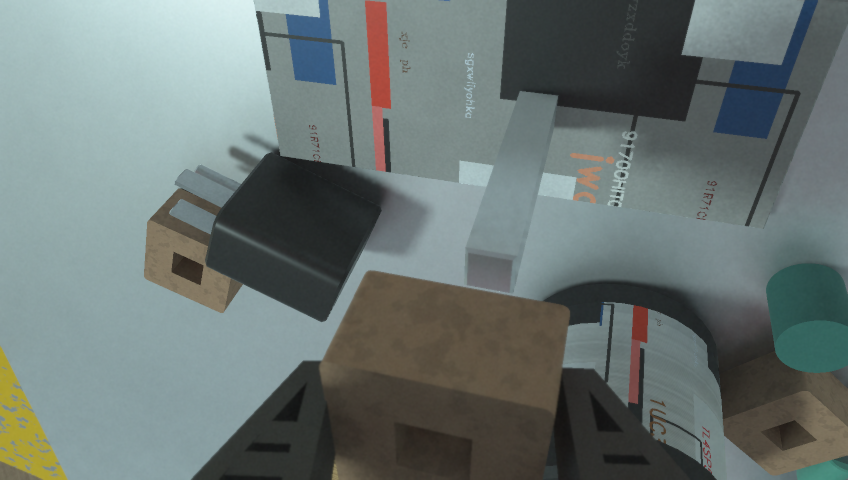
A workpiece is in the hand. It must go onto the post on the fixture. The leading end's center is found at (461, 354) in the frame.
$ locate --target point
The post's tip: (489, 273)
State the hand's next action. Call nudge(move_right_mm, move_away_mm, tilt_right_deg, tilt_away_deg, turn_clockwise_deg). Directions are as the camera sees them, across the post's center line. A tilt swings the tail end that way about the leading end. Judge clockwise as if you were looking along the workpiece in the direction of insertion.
nudge(0.5, 0.0, 0, 0, 0)
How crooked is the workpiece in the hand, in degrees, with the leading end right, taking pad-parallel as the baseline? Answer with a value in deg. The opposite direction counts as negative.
12.8
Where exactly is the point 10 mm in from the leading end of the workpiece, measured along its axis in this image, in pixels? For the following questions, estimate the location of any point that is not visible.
(446, 405)
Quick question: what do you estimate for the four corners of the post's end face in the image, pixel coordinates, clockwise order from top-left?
(468, 252), (512, 260), (509, 293), (466, 285)
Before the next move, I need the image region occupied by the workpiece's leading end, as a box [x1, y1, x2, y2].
[364, 267, 571, 431]
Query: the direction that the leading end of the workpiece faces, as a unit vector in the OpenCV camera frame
[0.26, -0.63, 0.73]
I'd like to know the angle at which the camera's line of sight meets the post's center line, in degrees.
43.5
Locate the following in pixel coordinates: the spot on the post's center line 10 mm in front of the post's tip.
(477, 312)
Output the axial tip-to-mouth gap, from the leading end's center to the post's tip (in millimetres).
20
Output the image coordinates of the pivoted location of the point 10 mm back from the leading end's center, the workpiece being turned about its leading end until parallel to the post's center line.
(446, 405)
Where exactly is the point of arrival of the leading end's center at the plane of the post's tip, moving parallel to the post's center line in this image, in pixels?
(486, 272)
